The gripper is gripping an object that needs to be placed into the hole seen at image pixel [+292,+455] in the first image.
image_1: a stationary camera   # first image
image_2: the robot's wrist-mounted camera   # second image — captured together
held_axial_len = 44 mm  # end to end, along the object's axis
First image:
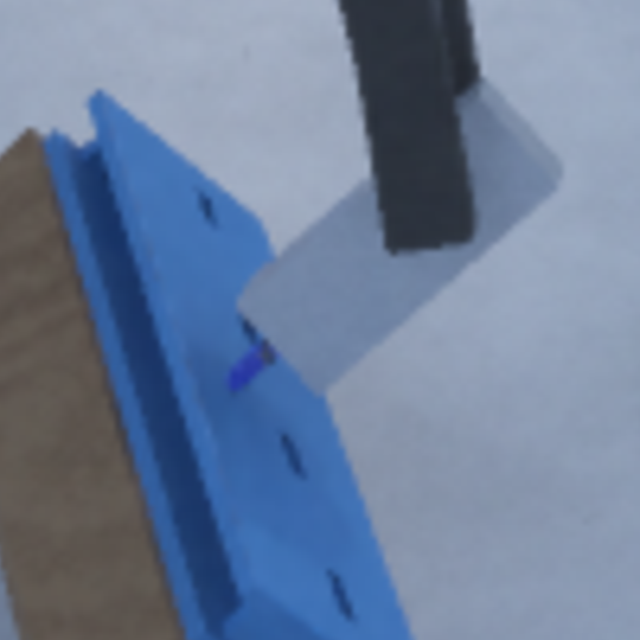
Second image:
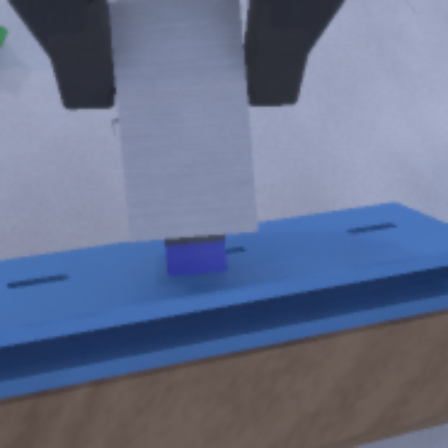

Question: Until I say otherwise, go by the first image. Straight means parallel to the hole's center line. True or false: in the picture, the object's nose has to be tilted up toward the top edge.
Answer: False

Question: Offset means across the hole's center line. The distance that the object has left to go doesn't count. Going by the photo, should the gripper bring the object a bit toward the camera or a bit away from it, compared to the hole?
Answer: A bit toward the camera, 2.7 mm.

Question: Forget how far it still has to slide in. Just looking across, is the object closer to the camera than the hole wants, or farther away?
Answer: farther away

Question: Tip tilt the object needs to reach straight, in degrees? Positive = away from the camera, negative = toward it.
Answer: +4.1°

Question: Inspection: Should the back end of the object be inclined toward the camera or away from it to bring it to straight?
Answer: The back end should be inclined 4.1° toward the camera.

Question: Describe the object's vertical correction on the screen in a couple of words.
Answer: Move it down

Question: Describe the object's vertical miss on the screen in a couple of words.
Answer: Too far up

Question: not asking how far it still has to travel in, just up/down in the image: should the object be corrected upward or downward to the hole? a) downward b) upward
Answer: a
